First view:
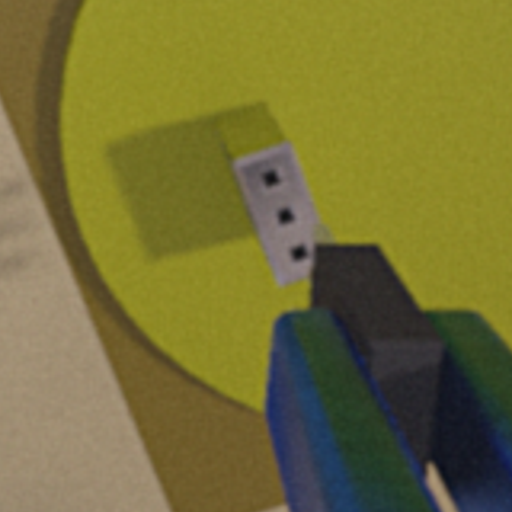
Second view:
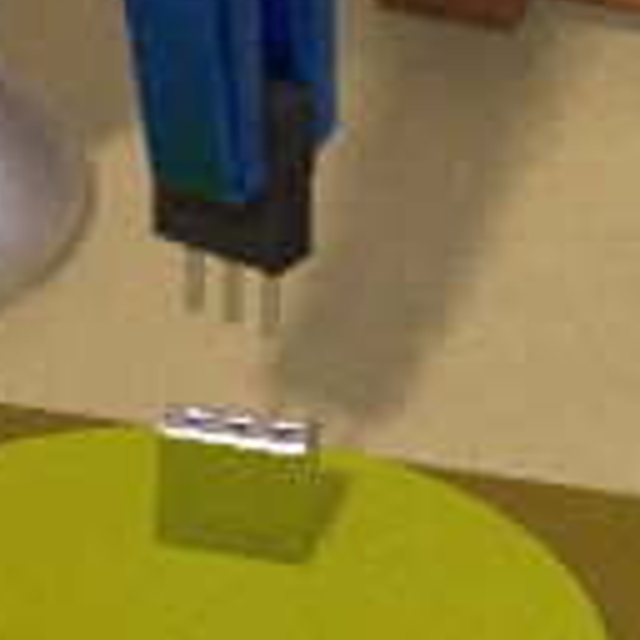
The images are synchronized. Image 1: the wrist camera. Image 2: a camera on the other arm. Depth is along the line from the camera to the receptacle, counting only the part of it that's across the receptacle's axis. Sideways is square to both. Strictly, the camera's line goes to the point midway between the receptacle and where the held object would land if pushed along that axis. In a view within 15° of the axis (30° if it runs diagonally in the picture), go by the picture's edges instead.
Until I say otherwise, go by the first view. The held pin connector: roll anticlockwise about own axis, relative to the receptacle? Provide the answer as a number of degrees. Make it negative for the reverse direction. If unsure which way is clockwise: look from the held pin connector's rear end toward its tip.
-22
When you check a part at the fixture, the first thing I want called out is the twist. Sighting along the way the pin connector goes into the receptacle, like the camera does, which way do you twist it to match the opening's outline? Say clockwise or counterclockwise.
counterclockwise
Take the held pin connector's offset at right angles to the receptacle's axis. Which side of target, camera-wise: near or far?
Far.
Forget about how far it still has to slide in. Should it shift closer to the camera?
Yes
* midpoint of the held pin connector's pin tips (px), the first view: (314, 273)
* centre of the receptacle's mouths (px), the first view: (286, 217)
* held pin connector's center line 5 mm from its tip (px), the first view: (332, 306)
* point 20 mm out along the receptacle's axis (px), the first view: (352, 342)
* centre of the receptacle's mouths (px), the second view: (238, 423)
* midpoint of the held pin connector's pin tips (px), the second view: (232, 322)
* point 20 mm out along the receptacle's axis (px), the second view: (243, 189)
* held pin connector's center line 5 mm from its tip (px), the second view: (232, 263)
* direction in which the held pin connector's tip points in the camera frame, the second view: [0.04, 0.93, 0.36]
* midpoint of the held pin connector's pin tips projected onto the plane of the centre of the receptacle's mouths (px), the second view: (230, 422)
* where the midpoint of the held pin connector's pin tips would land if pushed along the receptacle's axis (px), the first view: (288, 224)
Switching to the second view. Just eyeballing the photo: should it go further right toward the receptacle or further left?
It should go further right.
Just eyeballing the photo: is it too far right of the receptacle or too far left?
It's too far left.
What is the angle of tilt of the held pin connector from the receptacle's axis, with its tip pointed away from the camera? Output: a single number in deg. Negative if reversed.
0
